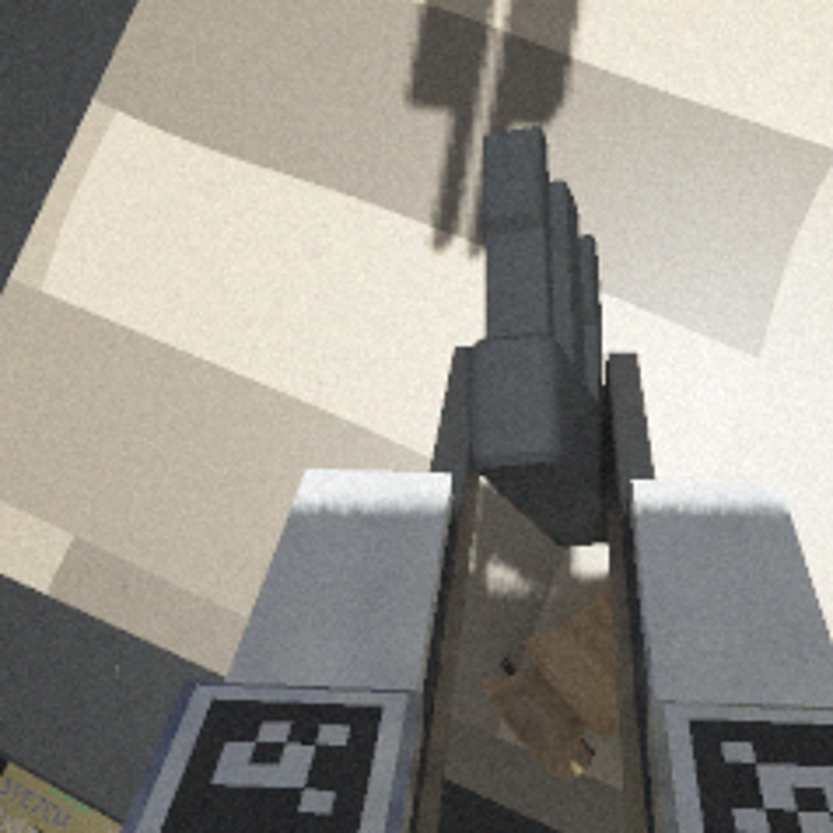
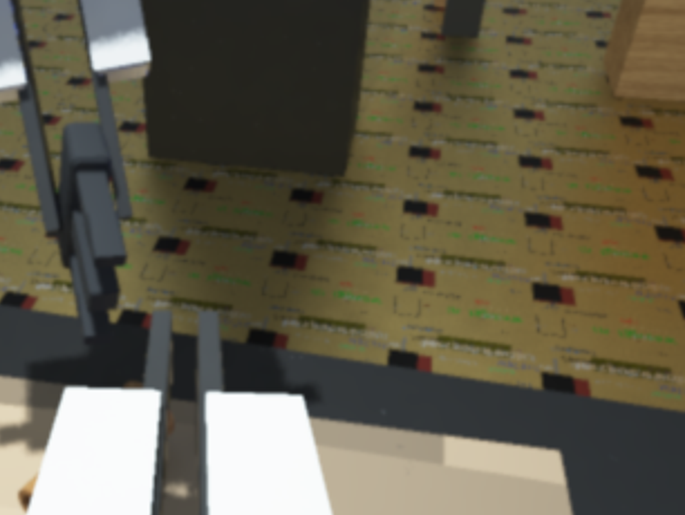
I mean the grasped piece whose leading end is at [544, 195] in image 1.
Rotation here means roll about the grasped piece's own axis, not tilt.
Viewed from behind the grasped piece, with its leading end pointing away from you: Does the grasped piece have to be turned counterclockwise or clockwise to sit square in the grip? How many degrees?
Clockwise, 15°
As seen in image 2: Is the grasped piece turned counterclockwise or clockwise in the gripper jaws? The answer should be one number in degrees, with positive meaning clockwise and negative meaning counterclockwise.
15
